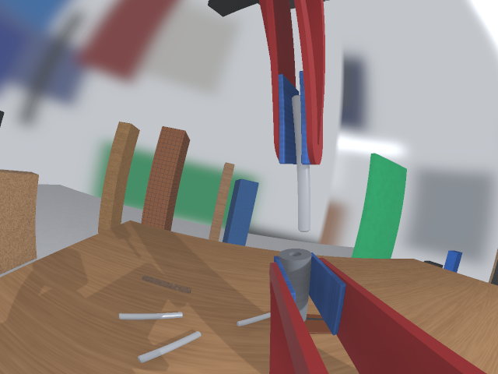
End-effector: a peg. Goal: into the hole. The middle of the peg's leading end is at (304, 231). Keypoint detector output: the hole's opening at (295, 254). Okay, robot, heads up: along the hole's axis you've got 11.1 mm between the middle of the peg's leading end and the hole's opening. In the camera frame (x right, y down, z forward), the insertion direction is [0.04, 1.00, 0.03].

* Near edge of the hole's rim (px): (294, 256)
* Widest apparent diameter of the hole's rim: 12 px
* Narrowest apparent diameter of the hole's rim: 4 px
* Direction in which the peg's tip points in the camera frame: [0.05, 1.00, 0.06]
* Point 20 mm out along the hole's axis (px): (295, 208)
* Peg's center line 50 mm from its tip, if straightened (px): (299, 109)
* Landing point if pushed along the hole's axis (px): (303, 256)
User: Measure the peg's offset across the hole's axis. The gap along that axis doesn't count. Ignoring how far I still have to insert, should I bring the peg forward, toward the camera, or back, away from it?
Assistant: I should bring it back.
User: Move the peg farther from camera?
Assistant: Yes
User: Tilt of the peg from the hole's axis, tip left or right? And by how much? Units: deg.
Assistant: Right, 0.1°
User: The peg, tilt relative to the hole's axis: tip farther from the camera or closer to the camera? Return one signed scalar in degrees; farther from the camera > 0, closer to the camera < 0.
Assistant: 1.5
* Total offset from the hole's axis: 4 mm
